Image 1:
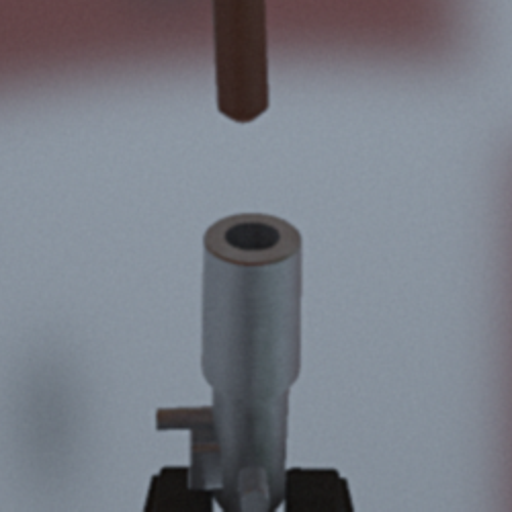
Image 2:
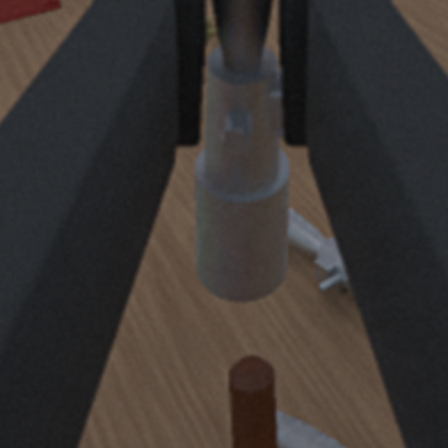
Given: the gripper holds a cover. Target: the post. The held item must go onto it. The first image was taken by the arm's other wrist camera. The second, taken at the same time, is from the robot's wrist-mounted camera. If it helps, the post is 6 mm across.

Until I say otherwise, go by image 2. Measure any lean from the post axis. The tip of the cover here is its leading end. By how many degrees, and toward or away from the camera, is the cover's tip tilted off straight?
11 degrees, away from the camera.
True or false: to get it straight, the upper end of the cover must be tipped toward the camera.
False
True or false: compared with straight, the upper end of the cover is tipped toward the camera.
True
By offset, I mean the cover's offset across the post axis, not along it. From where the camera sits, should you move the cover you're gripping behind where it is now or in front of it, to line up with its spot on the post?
Behind
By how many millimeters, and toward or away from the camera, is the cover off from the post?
1.4 mm toward the camera.
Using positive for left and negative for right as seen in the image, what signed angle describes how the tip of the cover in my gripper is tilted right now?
2°
